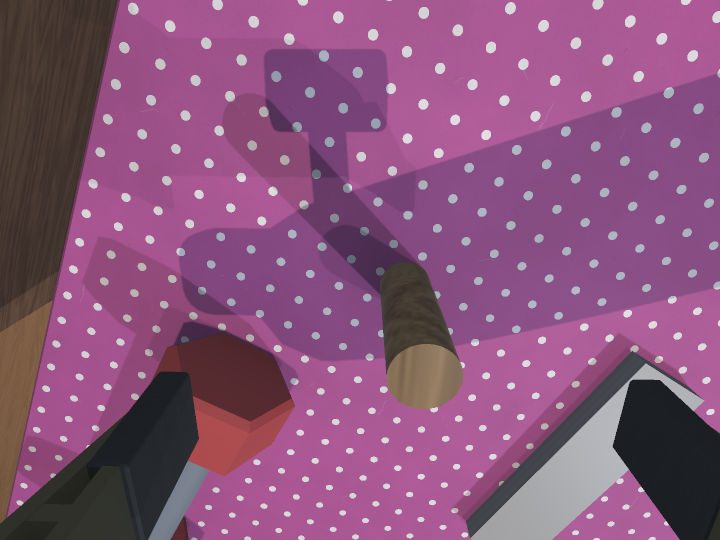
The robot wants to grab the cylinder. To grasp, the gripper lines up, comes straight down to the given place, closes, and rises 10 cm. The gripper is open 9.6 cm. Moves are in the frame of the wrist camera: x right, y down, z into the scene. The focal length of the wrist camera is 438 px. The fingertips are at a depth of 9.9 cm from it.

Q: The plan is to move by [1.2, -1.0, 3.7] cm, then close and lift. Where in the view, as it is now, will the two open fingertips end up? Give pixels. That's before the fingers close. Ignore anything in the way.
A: [277, 338] and [586, 343]

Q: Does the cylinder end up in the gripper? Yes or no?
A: No

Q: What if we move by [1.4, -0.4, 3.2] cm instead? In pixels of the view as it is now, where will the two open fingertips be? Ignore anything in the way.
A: [281, 362] and [603, 367]

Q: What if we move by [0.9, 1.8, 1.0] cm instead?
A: [245, 467] and [632, 474]

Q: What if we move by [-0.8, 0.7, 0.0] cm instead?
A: [159, 438] and [583, 446]

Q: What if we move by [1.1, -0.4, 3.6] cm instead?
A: [275, 358] and [586, 363]
